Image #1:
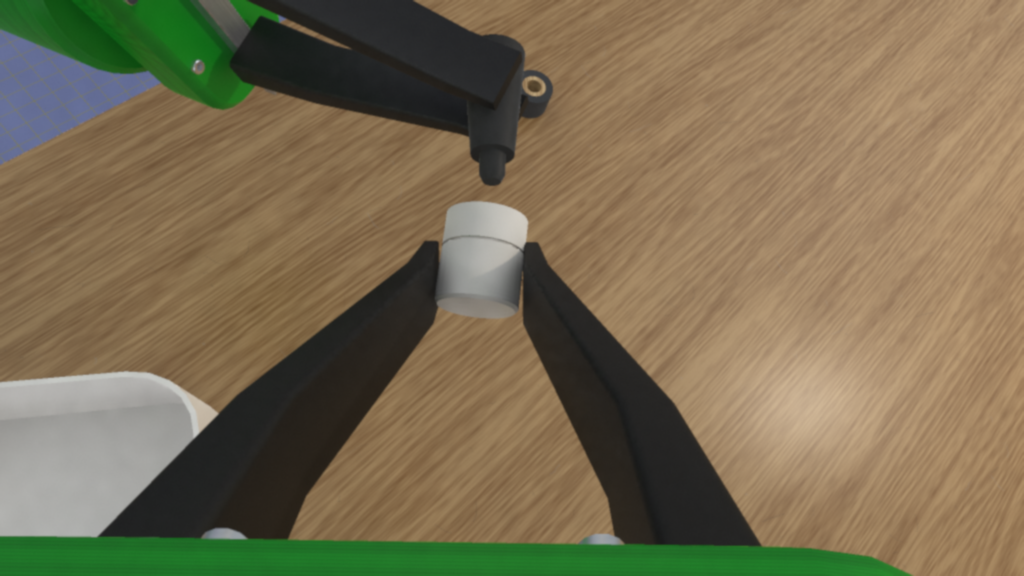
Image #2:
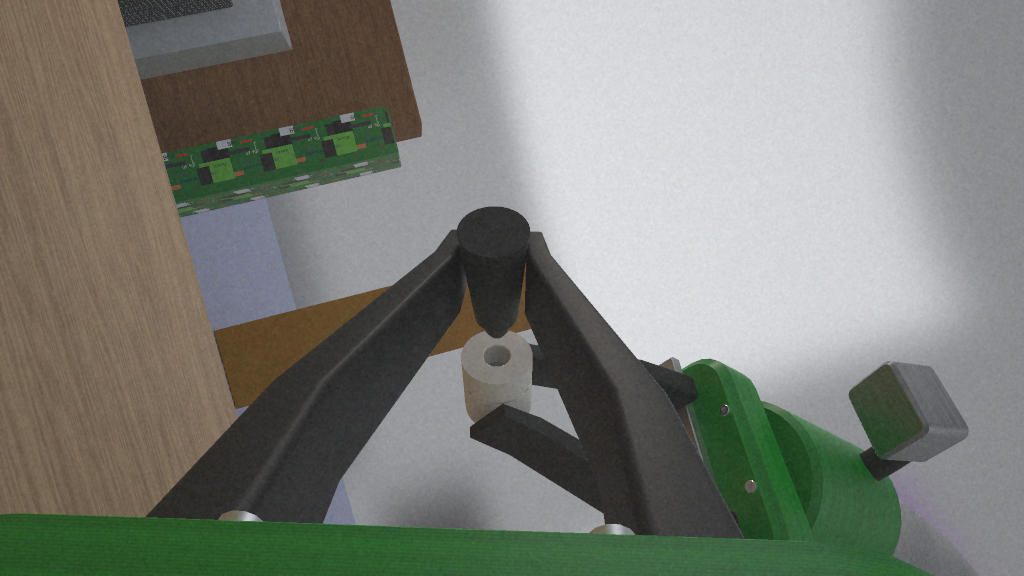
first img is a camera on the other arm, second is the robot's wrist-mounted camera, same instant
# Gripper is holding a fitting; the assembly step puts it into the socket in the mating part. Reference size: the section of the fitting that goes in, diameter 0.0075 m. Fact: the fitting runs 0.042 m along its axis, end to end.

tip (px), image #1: [491, 181]
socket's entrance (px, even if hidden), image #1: [487, 218]
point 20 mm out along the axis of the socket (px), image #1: [495, 154]
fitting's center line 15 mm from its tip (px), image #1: [492, 134]
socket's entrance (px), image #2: [496, 355]
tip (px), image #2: [497, 331]
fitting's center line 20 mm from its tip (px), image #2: [495, 288]
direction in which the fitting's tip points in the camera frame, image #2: [0.00, 0.66, 0.76]
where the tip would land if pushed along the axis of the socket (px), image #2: [497, 355]
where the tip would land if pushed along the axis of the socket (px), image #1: [487, 218]

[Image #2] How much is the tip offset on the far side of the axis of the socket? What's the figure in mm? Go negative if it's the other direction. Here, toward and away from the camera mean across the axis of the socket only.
0

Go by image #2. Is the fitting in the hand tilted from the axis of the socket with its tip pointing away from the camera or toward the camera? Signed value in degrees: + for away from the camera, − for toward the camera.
5.4

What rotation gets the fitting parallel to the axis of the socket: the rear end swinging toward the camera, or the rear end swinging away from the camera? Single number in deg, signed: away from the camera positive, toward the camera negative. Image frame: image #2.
5.4

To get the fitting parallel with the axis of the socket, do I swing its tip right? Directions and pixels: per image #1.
no
